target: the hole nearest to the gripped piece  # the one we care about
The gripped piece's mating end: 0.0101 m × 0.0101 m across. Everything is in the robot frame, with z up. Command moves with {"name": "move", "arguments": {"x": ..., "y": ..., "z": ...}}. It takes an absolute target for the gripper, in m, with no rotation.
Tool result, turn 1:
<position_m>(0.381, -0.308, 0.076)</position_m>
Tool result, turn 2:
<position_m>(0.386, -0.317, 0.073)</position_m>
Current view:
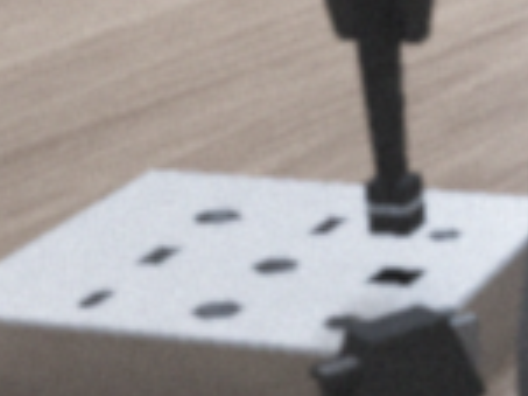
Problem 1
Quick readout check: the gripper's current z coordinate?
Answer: 0.073 m
